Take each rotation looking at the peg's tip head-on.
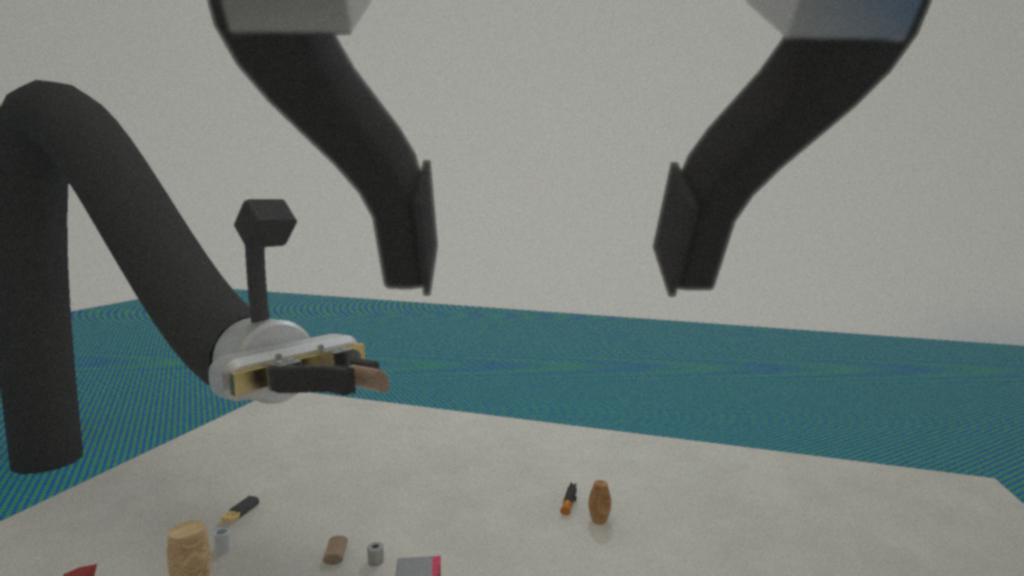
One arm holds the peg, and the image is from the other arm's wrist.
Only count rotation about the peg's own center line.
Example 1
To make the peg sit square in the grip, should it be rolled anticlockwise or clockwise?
clockwise
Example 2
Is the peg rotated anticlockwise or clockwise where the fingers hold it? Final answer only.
anticlockwise
